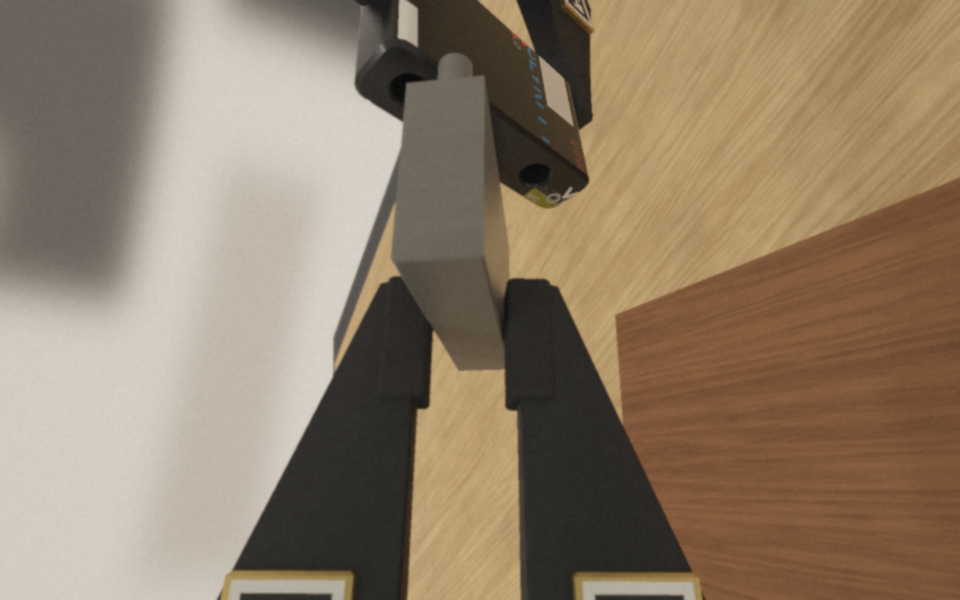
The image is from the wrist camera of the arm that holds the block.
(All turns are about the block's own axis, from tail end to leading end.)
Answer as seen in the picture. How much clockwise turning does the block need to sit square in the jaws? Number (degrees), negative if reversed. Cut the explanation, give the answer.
9

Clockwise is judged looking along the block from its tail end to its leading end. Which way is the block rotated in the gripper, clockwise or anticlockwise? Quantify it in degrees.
9° anticlockwise
